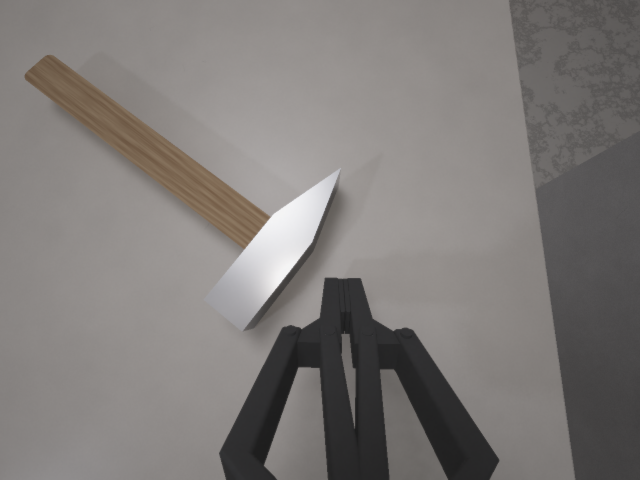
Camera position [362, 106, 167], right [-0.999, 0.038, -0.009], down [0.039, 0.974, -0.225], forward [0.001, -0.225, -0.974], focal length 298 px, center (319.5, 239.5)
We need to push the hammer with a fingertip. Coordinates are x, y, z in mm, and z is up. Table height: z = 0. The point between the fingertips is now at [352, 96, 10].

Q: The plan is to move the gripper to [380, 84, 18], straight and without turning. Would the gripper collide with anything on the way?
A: Yes

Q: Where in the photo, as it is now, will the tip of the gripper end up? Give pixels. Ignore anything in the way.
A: [286, 265]

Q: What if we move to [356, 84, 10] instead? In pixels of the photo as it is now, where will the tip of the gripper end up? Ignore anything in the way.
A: [332, 266]

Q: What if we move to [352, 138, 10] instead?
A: [346, 374]

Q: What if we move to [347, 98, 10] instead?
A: [352, 292]

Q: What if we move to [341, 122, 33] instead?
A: [374, 345]
